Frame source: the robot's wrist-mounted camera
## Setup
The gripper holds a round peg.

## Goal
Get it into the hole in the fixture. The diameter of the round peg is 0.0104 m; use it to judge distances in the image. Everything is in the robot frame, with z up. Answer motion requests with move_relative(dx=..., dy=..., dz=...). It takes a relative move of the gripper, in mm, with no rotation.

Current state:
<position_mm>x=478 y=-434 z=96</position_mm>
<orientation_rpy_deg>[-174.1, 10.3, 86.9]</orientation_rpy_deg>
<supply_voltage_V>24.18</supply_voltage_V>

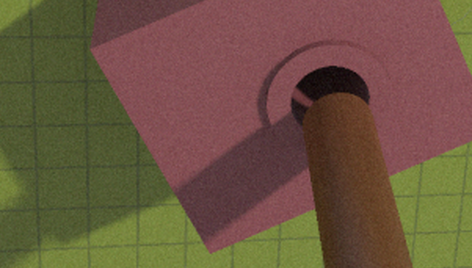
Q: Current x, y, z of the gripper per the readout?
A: x=478 y=-434 z=96

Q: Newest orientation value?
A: [-174.1, 10.3, 86.9]

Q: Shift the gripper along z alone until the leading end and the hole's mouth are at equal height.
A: move_relative(dx=0, dy=0, dz=-2)
